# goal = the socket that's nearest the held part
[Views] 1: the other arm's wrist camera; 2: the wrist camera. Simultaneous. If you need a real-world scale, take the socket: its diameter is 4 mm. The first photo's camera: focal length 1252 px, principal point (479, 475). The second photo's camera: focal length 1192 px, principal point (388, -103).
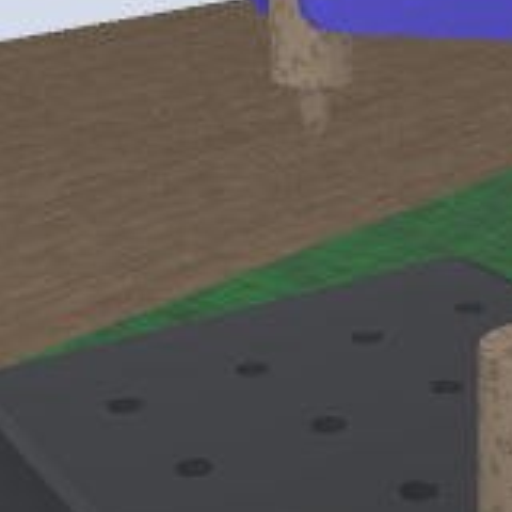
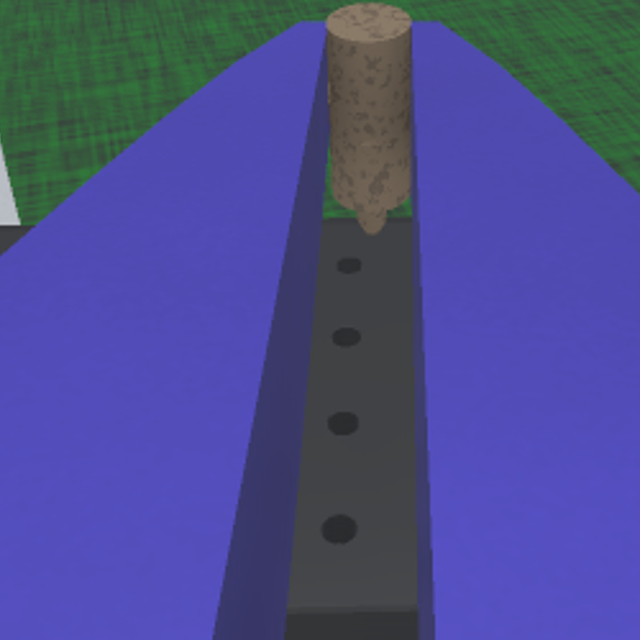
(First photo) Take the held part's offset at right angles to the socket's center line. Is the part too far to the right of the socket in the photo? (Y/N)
N
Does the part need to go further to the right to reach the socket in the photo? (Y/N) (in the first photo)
Y
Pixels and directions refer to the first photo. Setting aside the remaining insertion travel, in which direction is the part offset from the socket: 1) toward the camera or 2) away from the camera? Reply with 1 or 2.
2
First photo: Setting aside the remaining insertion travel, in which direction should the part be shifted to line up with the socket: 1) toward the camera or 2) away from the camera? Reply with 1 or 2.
1
